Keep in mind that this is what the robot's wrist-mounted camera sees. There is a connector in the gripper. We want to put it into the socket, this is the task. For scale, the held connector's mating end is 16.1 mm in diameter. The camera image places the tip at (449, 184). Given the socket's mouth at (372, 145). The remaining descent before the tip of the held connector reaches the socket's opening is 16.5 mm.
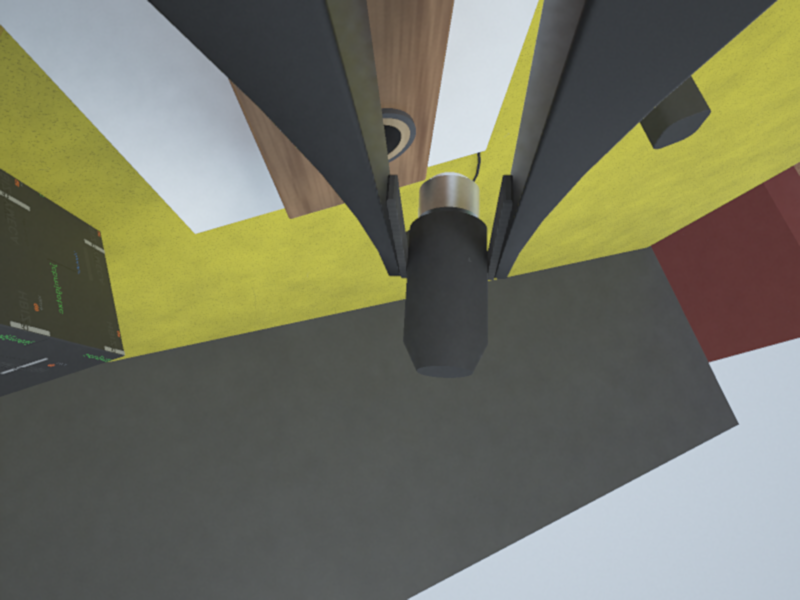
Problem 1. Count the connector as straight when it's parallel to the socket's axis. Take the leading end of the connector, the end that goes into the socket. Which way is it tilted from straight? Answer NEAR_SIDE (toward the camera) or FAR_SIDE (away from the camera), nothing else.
FAR_SIDE
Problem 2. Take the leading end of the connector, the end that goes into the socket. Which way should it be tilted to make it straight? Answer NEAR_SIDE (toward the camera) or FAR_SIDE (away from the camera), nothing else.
NEAR_SIDE
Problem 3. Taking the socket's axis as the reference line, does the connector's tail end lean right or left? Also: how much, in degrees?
left, 20.2°
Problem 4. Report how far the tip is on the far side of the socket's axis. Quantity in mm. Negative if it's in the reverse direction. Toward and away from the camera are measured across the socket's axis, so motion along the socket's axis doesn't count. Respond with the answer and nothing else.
6.0
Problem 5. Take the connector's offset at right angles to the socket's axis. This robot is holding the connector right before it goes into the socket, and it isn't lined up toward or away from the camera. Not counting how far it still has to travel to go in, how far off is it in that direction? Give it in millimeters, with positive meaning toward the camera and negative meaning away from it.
-6.0 mm
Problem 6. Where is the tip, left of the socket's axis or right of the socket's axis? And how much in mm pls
right, 15.5 mm
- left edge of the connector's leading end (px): (428, 186)
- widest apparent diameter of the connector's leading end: 42 px
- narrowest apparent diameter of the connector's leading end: 24 px
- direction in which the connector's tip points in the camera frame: [0.06, -0.94, 0.34]
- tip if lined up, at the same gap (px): (391, 197)
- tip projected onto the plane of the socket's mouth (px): (428, 133)
